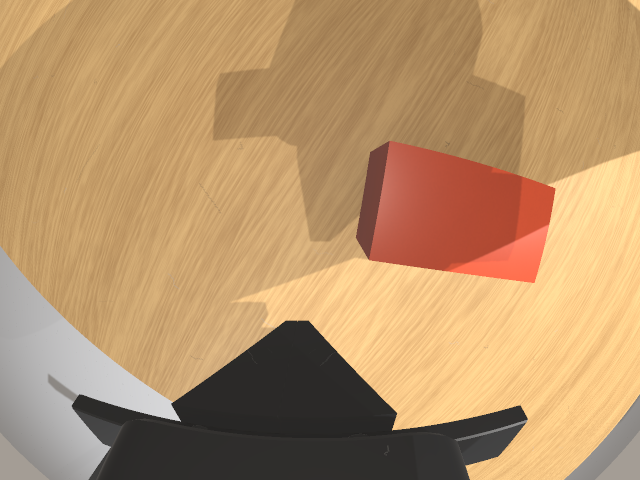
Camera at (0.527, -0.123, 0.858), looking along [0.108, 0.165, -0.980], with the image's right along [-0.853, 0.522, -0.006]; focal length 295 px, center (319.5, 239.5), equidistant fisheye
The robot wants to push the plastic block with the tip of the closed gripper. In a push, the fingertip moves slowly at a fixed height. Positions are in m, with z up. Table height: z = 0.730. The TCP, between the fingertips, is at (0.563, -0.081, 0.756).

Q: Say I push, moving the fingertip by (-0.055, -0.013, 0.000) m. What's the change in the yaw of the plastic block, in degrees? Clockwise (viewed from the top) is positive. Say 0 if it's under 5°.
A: 20
